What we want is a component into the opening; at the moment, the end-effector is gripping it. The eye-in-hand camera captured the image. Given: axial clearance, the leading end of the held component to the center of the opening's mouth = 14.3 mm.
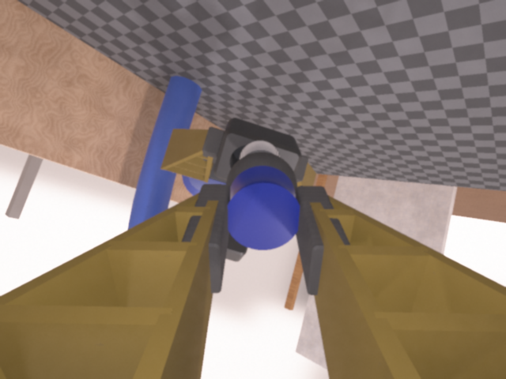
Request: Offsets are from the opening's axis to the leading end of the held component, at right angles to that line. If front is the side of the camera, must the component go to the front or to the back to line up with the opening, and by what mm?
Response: To the back, 6.5 mm.
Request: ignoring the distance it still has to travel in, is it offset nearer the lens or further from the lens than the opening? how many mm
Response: nearer the lens, 6.5 mm
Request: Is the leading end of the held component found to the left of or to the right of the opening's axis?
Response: right
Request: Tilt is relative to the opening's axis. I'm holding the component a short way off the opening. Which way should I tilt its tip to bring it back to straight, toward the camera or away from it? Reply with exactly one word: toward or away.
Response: toward
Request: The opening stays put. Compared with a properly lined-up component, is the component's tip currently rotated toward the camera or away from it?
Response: The tip is rotated 2° away from the camera.
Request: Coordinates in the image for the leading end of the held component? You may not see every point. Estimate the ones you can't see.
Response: x=259, y=160
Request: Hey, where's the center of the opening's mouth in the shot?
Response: x=248, y=162
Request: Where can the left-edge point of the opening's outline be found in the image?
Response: x=229, y=162
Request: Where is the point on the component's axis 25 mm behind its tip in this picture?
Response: x=261, y=181
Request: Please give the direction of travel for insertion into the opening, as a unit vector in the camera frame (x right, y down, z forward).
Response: [0.01, -0.42, 0.91]
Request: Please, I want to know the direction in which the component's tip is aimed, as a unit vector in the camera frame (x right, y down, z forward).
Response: [0.00, -0.39, 0.92]
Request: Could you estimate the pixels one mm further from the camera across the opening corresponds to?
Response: 2.0
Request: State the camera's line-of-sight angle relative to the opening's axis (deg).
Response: 20°
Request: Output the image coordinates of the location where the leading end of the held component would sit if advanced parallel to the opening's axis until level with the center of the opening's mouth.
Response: x=259, y=149
